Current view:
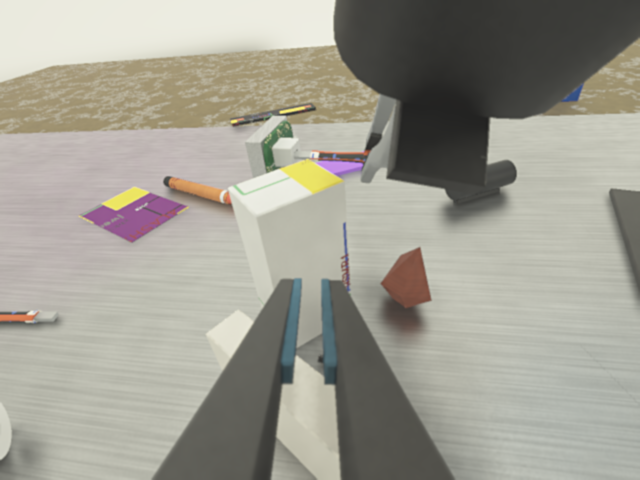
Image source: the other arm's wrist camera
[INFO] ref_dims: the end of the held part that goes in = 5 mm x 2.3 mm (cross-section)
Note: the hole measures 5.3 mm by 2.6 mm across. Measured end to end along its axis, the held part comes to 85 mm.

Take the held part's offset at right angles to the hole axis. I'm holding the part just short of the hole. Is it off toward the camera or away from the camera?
It's off toward the camera.

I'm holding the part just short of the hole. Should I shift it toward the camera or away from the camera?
I should shift it away from the camera.

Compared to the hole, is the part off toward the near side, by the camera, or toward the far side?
Toward the near side, 2.9 mm.

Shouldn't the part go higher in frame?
Yes

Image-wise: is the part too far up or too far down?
Too far down

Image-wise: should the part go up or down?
Up
